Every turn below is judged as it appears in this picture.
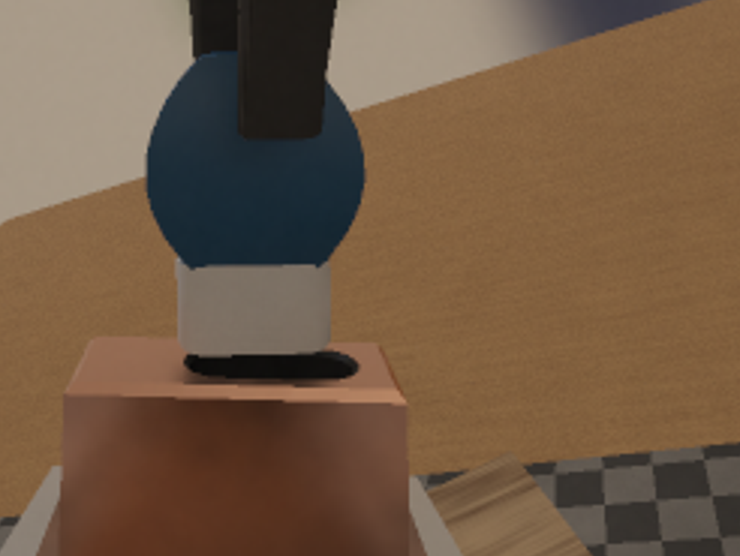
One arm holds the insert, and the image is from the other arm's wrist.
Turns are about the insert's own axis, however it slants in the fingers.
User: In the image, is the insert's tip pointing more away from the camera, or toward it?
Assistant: away
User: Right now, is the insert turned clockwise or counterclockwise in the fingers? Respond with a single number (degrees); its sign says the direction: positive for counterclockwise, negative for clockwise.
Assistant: -19
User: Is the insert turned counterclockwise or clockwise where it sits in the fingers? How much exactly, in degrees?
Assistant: 19 deg clockwise
